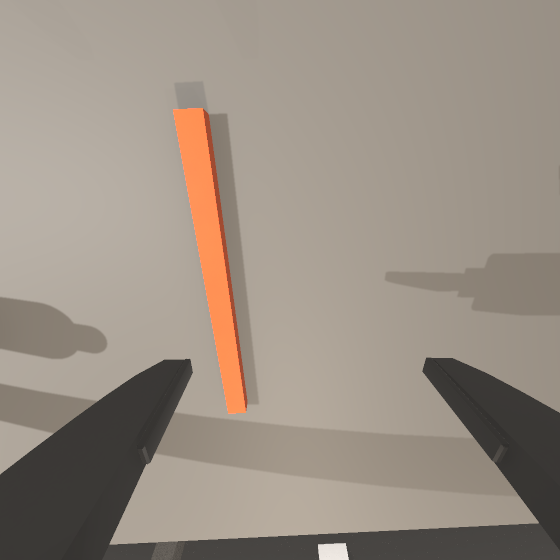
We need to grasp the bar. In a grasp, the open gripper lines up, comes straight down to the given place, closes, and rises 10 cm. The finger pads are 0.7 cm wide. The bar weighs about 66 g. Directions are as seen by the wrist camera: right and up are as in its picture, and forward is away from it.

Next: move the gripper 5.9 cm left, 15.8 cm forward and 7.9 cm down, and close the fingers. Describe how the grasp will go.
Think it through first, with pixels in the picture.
Open fingertips: (193, 384) and (274, 383)
Their height above the table: 0.7 cm
Way in: clear.
The fingers overlap it by 0.7 cm from their tips.
Width at the pads: 1.9 cm
Once gripped, the pads press on it head-on.
Weight: about 66 g
Center of mass: (220, 296), 10.3 cm horizontally from the middle of where it's gripped
The pads can hold that.
Answer: It's held firmly, and lifts cleanly.

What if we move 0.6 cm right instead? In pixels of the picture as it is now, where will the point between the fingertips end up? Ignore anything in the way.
(323, 364)

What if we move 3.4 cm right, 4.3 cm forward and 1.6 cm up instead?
(359, 307)

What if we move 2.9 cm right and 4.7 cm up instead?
(386, 237)

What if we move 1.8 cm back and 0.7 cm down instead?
(315, 409)
